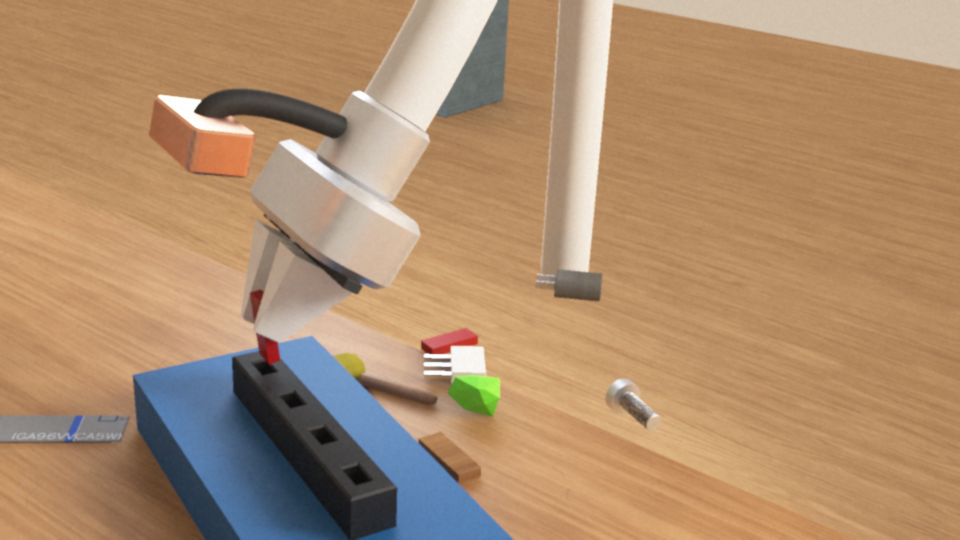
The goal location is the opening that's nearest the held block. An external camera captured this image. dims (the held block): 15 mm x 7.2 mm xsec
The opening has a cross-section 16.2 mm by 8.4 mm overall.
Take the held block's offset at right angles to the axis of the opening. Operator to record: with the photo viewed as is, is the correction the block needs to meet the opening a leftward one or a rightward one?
Leftward
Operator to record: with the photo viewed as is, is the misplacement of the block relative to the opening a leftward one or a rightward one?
Rightward
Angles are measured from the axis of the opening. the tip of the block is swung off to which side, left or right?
right
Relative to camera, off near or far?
Near
